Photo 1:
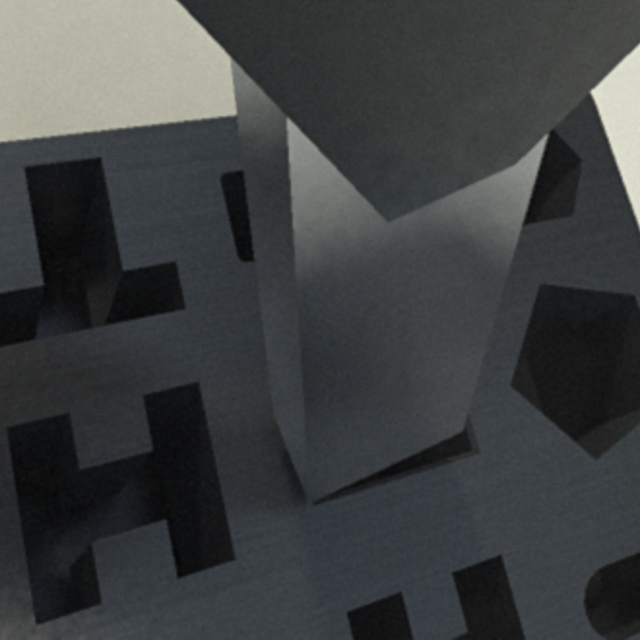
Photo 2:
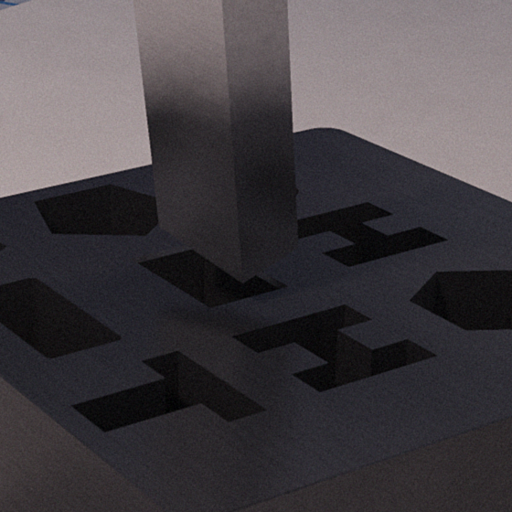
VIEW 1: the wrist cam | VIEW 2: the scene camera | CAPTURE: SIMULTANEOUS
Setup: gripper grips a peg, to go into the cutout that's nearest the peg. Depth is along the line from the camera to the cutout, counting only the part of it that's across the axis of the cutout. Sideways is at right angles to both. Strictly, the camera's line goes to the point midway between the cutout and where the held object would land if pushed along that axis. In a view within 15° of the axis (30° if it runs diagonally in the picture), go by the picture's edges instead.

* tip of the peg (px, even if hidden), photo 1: [369, 425]
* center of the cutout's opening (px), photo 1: [385, 420]
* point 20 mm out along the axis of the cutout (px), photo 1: [420, 399]
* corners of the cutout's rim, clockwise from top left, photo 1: [291, 390], [446, 351], [474, 449], [317, 498]
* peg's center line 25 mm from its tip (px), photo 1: [373, 369]
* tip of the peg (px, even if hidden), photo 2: [228, 241]
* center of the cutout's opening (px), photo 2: [208, 272]
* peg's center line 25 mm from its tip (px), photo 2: [220, 151]
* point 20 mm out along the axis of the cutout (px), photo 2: [209, 190]
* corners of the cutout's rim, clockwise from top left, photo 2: [136, 259], [204, 242], [282, 286], [211, 305]
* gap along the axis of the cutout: 9.7 mm
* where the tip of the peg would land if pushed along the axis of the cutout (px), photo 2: [227, 281]
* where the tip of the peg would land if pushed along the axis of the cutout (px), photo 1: [353, 435]
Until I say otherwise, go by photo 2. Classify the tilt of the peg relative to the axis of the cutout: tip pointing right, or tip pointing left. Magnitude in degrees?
4.5° right
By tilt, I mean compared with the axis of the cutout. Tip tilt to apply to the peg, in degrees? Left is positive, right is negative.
+4.5°
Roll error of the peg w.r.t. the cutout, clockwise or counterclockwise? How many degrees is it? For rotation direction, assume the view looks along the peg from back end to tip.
6.4° counterclockwise
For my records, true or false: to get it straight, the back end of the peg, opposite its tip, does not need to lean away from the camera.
False
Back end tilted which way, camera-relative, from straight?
Toward the camera.
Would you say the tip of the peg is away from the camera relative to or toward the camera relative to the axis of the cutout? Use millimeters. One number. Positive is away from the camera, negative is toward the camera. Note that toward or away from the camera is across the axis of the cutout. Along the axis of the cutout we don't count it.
-4.8
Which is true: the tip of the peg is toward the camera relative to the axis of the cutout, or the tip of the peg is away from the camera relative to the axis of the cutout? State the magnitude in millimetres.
4.8 mm toward
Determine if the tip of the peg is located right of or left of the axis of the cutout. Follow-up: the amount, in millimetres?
4.4 mm right
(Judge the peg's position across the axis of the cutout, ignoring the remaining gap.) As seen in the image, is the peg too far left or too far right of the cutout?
Too far right
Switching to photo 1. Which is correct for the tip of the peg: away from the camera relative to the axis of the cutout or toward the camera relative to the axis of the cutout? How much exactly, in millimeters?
6.5 mm toward
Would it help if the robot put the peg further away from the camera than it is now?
Yes
